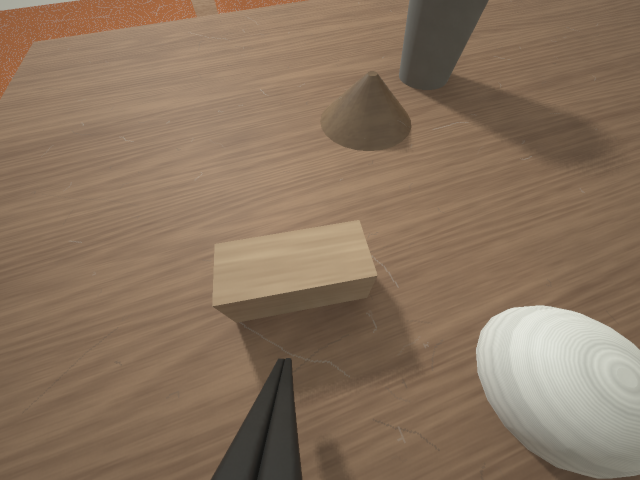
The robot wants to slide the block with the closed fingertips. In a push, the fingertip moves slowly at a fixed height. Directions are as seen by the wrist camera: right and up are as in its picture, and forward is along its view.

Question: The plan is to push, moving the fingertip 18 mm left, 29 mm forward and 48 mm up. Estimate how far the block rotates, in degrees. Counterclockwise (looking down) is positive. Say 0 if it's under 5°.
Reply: -49
